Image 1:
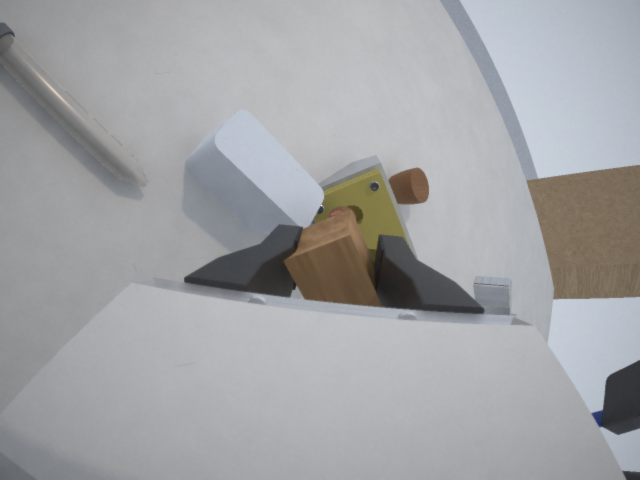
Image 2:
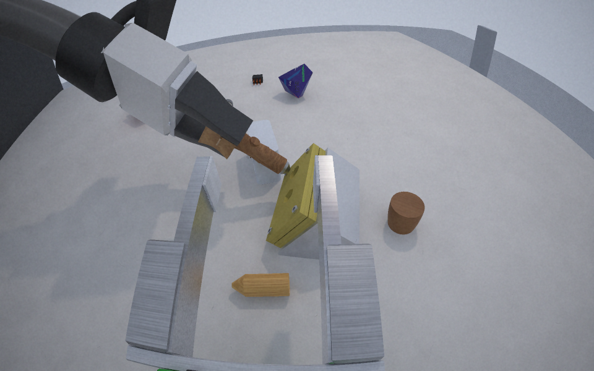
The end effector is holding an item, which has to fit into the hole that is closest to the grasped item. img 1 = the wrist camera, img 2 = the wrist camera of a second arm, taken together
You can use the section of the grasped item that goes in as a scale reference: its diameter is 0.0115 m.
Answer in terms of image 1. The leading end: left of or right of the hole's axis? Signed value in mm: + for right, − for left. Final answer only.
-5
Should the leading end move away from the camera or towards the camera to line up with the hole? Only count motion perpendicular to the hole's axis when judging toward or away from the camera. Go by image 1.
Away
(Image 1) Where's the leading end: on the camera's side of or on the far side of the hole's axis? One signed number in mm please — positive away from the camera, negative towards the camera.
-1
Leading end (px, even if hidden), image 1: (342, 215)
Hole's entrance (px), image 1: (352, 216)
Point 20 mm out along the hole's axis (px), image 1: (351, 228)
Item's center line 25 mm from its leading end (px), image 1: (340, 232)
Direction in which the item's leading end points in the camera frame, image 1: [0.09, -0.37, 0.92]
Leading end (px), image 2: (288, 170)
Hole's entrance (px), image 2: (294, 172)
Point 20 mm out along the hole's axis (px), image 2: (273, 159)
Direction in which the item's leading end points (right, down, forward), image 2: [0.82, 0.50, 0.29]
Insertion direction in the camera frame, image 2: [0.82, 0.50, 0.29]
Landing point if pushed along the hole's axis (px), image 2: (292, 172)
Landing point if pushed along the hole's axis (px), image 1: (342, 213)
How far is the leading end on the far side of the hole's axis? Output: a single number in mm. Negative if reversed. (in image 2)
5
